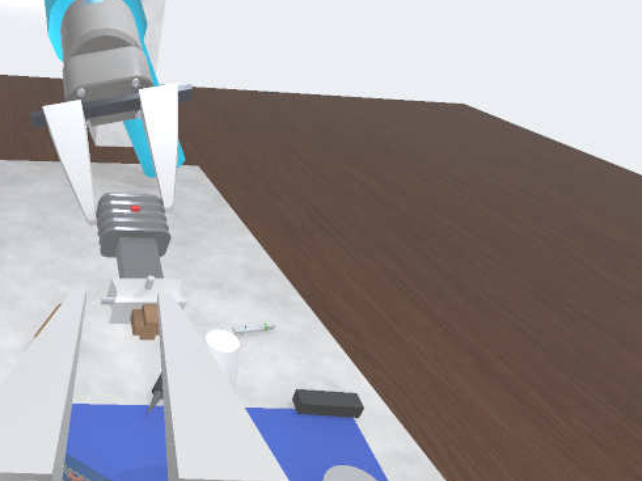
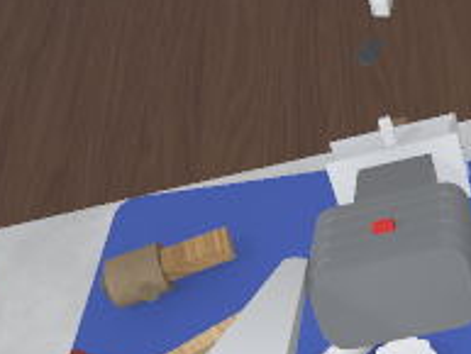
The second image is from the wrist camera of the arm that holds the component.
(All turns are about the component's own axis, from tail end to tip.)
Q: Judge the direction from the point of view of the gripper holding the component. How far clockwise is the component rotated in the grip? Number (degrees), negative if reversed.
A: -16
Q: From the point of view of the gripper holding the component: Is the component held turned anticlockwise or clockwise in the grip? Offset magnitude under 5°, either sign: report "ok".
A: anticlockwise
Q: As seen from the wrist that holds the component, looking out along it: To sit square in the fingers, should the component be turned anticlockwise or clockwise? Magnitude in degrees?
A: clockwise, 16°
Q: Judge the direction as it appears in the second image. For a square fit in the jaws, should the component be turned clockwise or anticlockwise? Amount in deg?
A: clockwise, 16°
